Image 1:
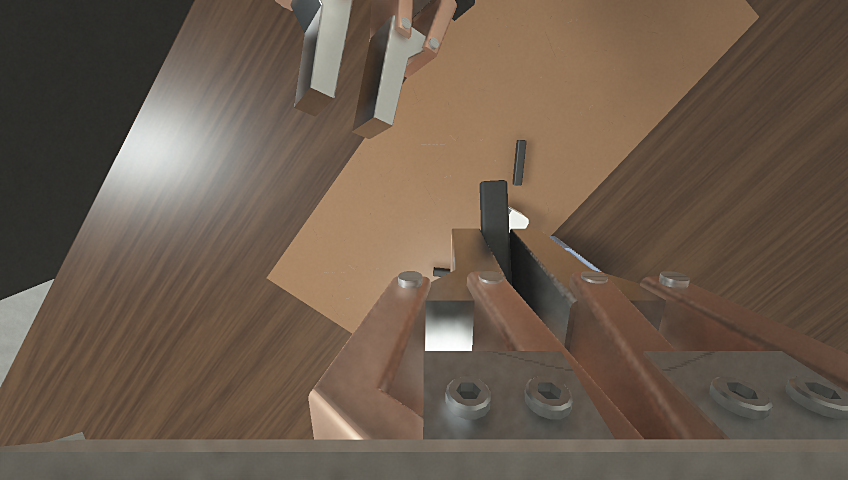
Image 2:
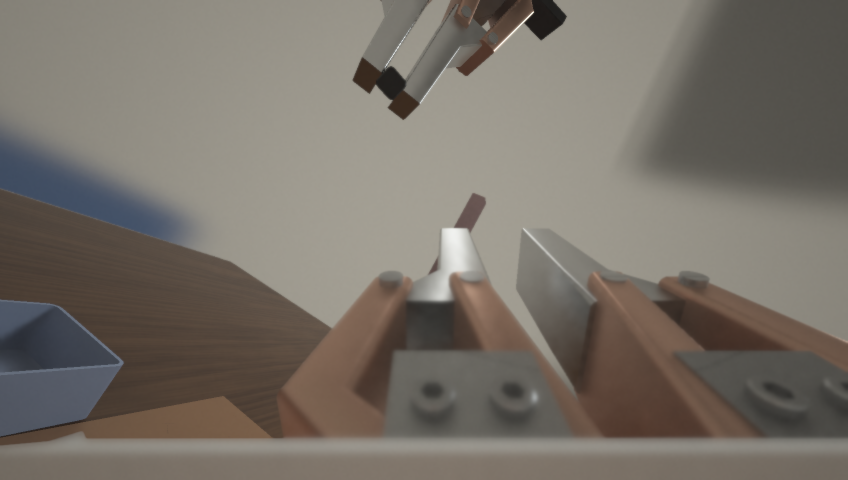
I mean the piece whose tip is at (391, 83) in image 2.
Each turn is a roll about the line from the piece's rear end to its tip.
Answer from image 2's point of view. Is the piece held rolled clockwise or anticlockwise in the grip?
clockwise
